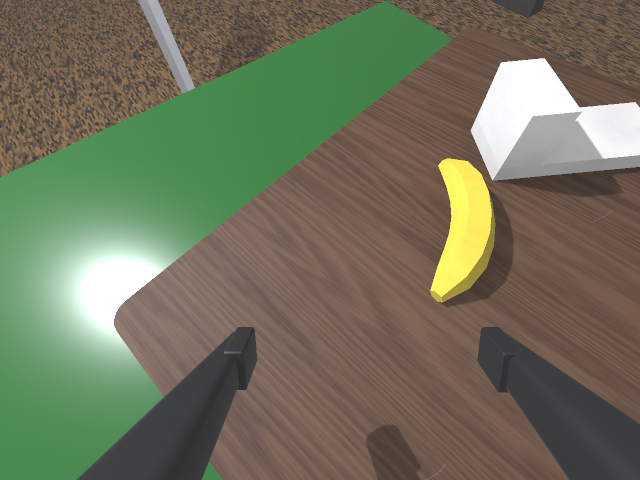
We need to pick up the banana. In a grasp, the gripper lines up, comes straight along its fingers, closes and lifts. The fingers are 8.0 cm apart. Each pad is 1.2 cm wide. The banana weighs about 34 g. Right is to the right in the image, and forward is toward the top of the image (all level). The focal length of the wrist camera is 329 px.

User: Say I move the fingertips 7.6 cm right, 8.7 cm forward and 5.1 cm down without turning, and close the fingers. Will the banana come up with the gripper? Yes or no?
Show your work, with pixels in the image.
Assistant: Open fingertips: (408, 217) and (540, 215)
Their height above the table: 1.5 cm
Way in: clear.
The fingers overlap it by 1.7 cm from their tips.
Width at the pads: 2.7 cm
Once gripped, the pads press on it about 20° from head-on.
Weight: about 34 g
Center of mass: (465, 220)
The pads can hold that.
Answer: Yes

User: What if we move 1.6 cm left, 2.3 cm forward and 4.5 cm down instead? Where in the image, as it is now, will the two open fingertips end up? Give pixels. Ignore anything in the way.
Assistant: (248, 318) and (402, 318)

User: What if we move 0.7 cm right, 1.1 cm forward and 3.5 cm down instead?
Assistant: (290, 336) and (461, 336)

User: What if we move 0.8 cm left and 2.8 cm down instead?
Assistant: (251, 358) and (434, 358)

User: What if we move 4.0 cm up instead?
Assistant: (222, 310) and (538, 310)

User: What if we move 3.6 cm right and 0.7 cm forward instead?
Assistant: (353, 325) and (575, 324)

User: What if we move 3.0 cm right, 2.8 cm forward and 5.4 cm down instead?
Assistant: (336, 312) and (485, 312)

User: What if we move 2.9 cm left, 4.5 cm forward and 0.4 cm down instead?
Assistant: (204, 243) and (383, 241)

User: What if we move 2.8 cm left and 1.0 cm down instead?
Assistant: (192, 350) and (394, 351)
